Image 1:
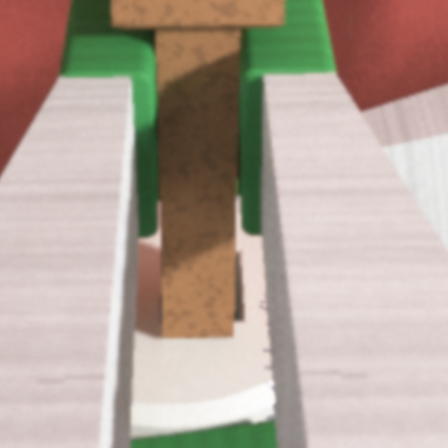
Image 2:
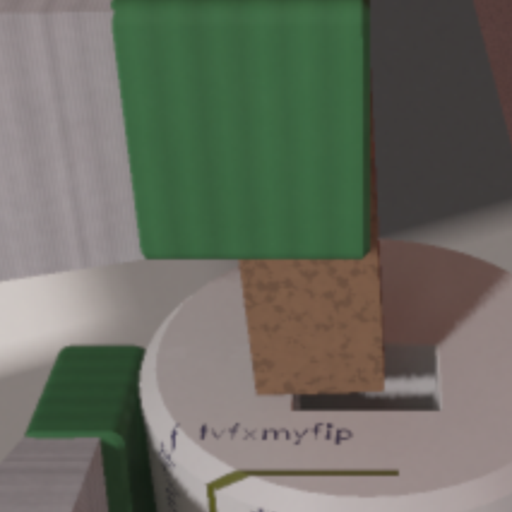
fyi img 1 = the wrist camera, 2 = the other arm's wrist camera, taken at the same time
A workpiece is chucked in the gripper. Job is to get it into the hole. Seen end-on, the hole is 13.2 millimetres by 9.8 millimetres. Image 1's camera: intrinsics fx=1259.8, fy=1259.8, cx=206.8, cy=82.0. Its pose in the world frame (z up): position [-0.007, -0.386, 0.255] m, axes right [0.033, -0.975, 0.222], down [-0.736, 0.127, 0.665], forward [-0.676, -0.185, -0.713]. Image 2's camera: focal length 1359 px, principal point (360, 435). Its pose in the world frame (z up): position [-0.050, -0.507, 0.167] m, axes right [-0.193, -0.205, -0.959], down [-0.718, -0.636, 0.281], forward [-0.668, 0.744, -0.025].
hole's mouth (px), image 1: (201, 285)
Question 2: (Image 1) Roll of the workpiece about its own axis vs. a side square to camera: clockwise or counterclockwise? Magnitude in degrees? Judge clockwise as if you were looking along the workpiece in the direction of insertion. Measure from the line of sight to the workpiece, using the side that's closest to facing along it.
0°
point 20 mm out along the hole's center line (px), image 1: (199, 150)
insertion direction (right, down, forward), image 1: [0.01, 0.85, 0.53]
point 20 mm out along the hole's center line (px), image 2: (366, 184)
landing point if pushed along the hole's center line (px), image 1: (198, 308)
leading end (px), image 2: (321, 365)
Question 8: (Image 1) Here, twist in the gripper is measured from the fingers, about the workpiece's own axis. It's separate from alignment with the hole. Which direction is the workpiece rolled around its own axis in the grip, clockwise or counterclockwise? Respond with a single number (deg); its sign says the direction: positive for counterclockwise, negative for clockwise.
0
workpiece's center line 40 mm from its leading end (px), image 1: (197, 16)
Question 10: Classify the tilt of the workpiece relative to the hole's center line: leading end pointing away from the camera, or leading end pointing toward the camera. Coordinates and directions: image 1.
away
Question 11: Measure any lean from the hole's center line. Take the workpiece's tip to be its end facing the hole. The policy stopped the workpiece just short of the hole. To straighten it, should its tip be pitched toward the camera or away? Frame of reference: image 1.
Its tip should be pitched toward the camera.
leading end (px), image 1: (198, 302)
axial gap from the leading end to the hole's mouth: 0.8 mm
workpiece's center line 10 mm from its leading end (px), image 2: (313, 274)
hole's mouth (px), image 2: (366, 375)
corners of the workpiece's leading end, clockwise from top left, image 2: (261, 340), (383, 335), (384, 391), (256, 395)
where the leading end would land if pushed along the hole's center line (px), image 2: (321, 372)
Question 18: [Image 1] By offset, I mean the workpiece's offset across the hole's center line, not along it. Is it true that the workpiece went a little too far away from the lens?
No
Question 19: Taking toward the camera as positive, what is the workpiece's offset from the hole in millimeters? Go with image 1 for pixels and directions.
4.2 mm
